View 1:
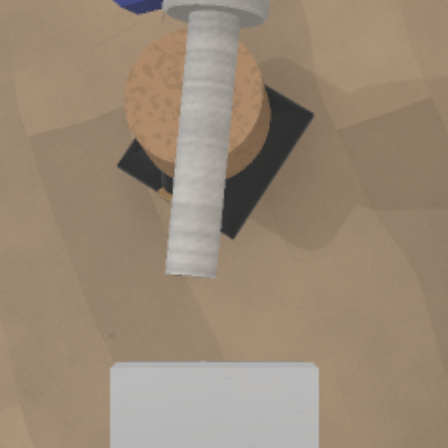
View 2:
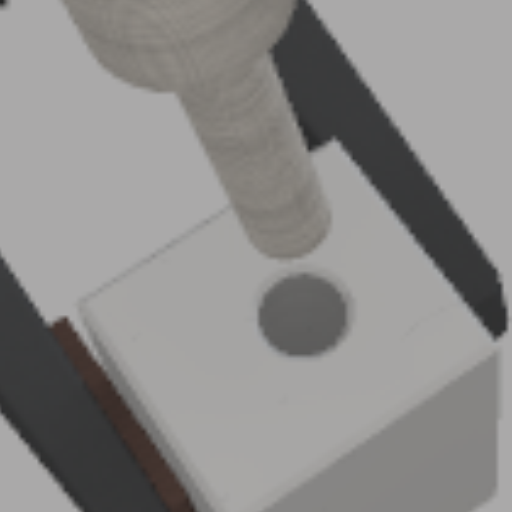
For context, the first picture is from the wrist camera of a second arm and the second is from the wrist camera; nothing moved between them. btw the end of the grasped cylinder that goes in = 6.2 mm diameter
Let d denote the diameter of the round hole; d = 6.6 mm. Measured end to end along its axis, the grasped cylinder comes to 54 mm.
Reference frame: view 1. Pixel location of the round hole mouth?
(201, 361)

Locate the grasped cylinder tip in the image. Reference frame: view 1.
(190, 276)

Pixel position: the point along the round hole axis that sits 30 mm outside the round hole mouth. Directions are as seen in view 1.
(201, 116)

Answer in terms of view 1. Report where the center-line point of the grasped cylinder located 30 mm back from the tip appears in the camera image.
(214, 25)

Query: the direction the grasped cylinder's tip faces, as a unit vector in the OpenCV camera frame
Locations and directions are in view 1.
[-0.09, 0.99, 0.04]

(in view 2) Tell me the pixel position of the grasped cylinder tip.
(288, 219)

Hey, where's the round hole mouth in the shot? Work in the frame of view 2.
(302, 312)

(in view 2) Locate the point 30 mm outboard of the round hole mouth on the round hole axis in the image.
(265, 121)

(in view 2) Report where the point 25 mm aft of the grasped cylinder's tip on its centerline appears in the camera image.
(211, 48)

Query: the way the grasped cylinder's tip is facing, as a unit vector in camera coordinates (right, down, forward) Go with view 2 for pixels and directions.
[0.19, 0.48, 0.86]

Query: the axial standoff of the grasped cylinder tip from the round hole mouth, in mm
10.3 mm

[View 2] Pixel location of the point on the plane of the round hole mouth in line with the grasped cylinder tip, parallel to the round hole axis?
(299, 278)

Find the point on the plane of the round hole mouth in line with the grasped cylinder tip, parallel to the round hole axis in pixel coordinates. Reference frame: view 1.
(190, 362)

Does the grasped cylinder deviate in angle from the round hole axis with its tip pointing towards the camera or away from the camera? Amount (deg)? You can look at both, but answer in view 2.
0°

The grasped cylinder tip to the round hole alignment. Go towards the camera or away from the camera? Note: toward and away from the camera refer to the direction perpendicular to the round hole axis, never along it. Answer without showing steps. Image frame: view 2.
Towards

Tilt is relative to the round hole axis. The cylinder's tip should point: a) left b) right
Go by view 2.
a

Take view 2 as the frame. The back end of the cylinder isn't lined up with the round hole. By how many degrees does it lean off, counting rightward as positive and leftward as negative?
-6°

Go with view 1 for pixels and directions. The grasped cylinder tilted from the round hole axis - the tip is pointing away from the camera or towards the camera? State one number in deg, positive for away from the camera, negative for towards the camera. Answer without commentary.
+3
